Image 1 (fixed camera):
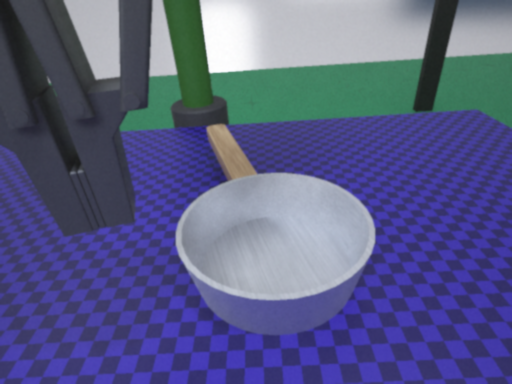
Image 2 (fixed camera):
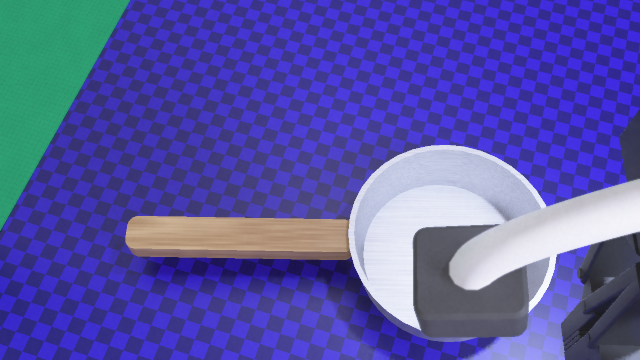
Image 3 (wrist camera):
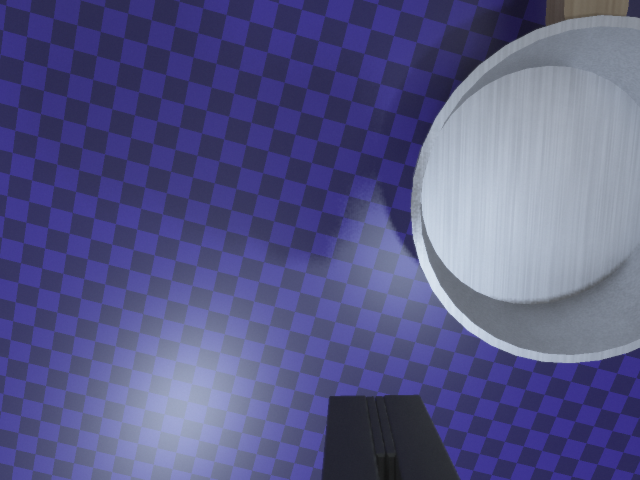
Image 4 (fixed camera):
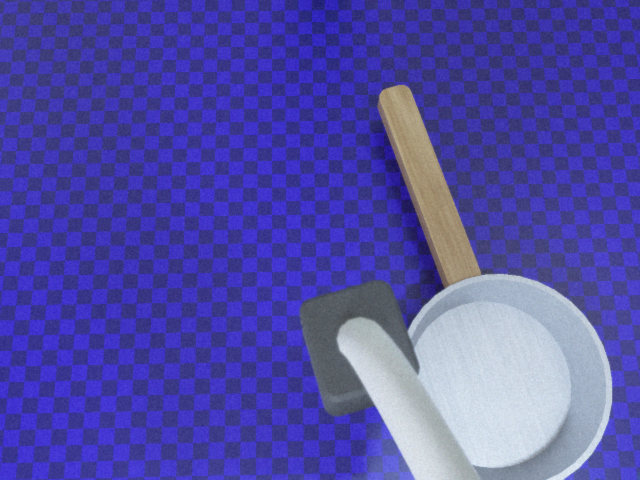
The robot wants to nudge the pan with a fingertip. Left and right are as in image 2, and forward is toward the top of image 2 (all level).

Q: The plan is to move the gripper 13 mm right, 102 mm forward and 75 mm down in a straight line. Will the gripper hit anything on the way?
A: Yes
